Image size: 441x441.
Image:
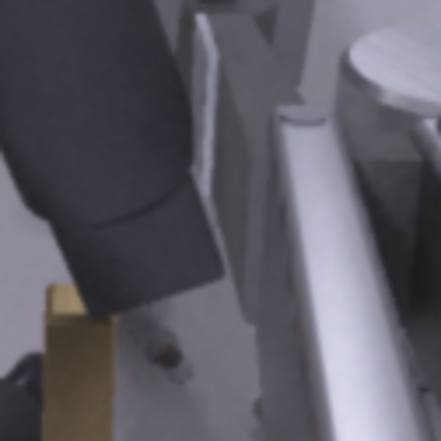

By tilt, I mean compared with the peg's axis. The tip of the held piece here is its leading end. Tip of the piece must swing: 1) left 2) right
1
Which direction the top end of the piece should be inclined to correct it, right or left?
It should be inclined to the right.
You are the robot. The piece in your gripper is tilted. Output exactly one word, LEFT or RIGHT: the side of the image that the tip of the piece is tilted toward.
RIGHT
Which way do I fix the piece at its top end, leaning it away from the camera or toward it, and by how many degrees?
Away from the camera, 6°
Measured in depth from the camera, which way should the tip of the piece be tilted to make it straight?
Toward the camera
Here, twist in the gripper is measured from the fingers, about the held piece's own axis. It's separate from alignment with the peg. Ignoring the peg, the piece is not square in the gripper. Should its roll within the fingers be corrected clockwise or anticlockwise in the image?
Clockwise
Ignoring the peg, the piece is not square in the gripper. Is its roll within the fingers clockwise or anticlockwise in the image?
Anticlockwise
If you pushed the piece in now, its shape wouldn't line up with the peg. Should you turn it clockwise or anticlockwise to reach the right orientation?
Turn it clockwise.
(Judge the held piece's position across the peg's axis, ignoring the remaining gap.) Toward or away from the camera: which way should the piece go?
Away from the camera
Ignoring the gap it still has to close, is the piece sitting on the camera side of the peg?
Yes
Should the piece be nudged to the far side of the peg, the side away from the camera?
Yes
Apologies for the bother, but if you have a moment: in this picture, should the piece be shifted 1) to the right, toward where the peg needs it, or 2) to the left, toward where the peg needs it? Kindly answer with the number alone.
2
